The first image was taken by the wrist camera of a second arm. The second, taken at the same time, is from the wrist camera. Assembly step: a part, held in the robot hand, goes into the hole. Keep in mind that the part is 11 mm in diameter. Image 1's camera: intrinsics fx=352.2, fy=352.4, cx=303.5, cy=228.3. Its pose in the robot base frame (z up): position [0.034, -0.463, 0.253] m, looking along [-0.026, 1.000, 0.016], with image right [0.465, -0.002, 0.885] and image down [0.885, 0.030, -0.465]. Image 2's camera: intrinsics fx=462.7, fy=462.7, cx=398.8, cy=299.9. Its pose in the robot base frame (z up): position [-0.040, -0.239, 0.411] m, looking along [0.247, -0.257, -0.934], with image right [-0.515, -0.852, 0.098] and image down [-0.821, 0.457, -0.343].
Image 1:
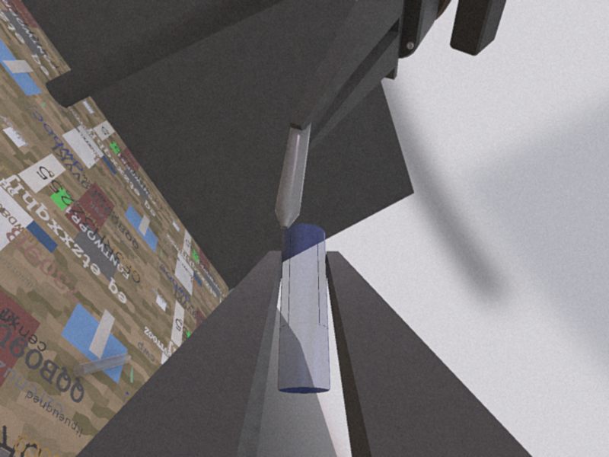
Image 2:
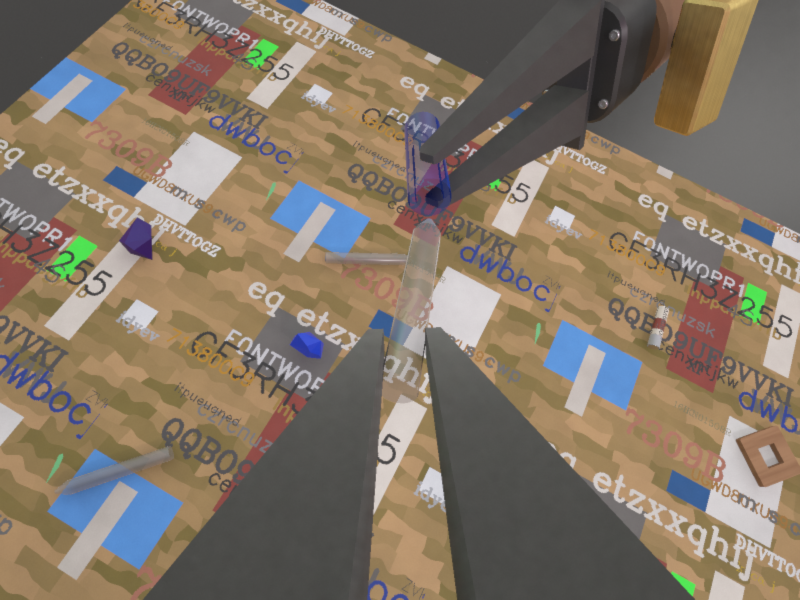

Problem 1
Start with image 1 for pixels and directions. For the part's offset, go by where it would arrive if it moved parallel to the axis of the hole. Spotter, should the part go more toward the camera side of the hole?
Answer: Yes
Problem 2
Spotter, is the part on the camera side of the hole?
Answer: No
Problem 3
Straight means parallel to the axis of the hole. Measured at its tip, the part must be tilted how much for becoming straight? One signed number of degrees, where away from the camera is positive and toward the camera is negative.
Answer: +8°
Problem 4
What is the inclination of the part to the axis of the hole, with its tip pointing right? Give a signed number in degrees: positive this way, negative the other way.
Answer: -5
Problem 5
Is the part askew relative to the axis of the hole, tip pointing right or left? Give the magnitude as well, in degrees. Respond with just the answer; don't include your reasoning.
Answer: left, 5°
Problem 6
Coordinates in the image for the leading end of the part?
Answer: (284, 227)
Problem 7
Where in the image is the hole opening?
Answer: (303, 234)
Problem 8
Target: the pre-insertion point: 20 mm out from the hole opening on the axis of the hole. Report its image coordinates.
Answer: (303, 196)
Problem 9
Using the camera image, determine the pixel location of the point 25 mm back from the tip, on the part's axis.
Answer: (291, 187)
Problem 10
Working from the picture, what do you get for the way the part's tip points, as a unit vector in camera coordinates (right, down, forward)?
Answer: [-0.09, 0.76, -0.64]
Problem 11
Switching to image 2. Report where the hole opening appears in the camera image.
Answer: (429, 197)
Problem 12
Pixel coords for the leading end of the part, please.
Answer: (429, 221)
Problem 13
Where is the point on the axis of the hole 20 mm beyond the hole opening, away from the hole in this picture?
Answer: (432, 228)
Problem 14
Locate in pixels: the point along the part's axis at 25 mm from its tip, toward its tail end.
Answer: (422, 258)
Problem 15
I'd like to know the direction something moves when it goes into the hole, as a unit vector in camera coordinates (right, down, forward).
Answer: [-0.01, -0.72, 0.70]
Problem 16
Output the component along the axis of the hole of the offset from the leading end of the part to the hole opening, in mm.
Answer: 4.2 mm
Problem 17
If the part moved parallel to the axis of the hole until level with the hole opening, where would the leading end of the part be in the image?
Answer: (428, 215)
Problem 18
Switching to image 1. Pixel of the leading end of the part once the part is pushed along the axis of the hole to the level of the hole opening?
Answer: (284, 236)
